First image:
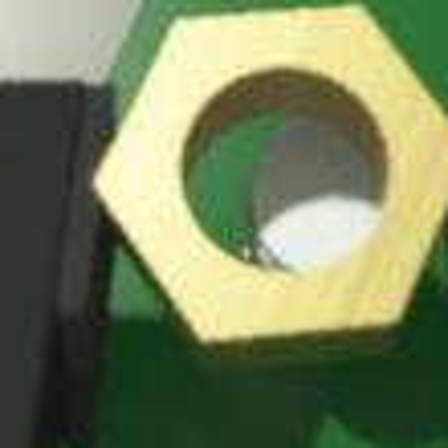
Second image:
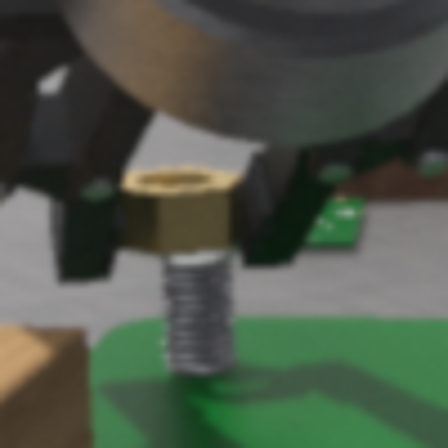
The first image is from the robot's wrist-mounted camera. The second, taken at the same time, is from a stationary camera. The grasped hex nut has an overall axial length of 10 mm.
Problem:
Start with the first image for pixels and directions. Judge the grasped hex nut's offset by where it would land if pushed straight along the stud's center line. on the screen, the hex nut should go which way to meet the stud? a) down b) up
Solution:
b
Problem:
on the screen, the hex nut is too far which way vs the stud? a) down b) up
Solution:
a
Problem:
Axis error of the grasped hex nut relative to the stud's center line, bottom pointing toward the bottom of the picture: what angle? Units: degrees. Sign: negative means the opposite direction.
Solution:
0
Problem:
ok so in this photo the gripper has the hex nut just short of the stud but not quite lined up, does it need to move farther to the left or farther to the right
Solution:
farther to the right
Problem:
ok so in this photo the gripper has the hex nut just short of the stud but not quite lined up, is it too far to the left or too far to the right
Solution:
too far to the left
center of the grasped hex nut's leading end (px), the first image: [282, 211]
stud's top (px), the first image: [335, 195]
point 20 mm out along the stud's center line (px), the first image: [344, 101]
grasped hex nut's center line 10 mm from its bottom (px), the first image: [284, 168]
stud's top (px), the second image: [196, 253]
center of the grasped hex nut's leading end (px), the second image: [176, 242]
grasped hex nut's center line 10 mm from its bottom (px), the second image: [174, 180]
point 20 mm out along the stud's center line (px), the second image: [190, 129]
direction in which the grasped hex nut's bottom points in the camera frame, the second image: [0.01, 0.96, 0.26]
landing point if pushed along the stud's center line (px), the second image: [177, 256]
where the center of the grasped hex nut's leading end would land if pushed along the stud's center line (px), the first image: [282, 220]
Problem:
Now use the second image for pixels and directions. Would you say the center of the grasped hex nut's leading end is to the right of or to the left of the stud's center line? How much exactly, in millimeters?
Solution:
left, 3 mm
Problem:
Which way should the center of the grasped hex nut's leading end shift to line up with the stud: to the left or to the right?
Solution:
right
